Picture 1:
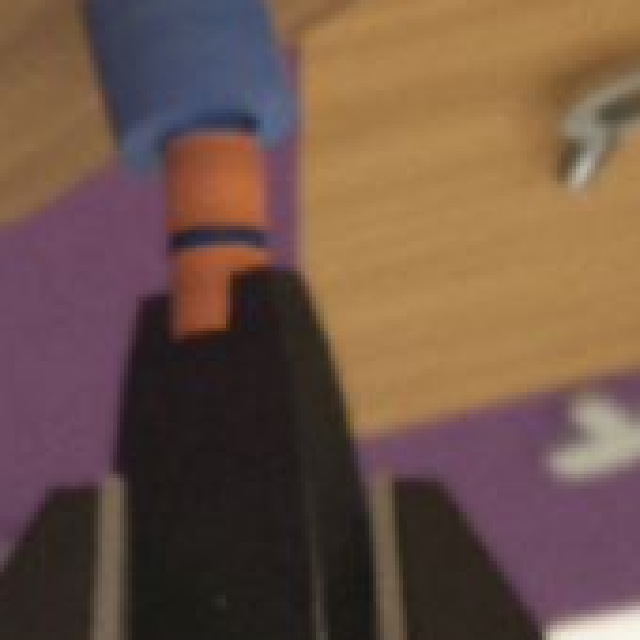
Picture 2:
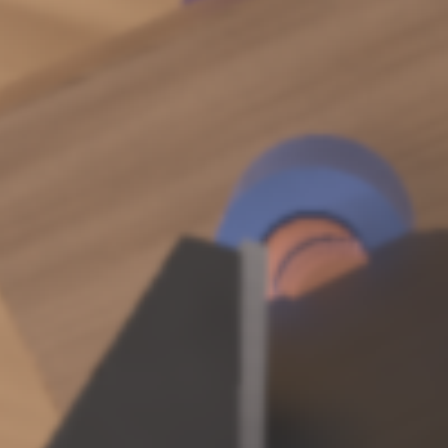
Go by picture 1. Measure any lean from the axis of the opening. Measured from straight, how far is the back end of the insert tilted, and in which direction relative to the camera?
5°, away from the camera
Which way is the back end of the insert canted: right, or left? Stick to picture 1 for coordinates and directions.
It's canted left.
